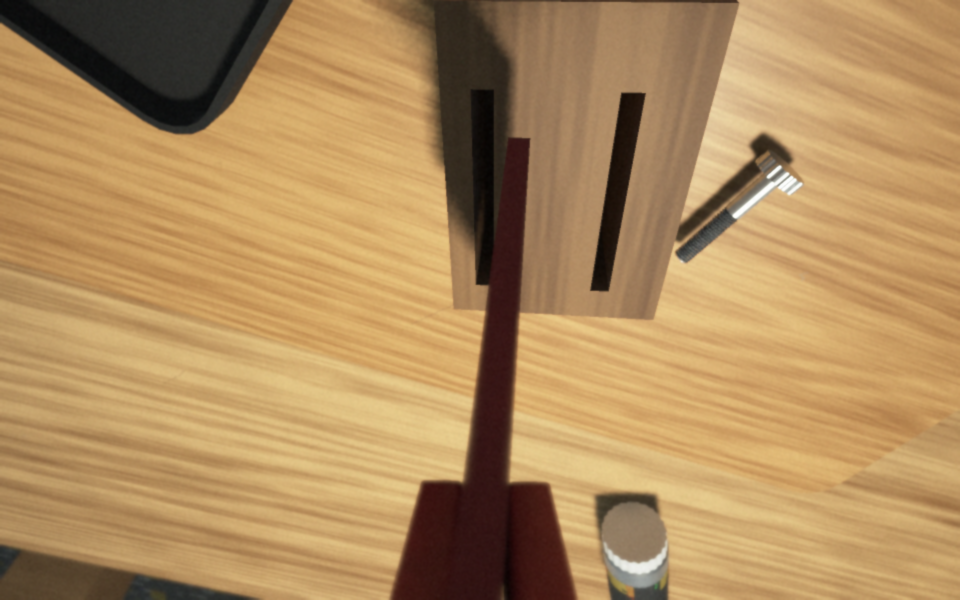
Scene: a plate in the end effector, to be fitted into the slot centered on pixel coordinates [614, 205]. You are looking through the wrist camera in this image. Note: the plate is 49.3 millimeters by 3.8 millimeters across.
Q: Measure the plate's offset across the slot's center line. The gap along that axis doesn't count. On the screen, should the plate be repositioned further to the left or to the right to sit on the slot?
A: It should be repositioned further to the right.
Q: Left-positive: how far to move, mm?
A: -21.4 mm
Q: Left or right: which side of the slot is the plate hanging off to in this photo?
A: left
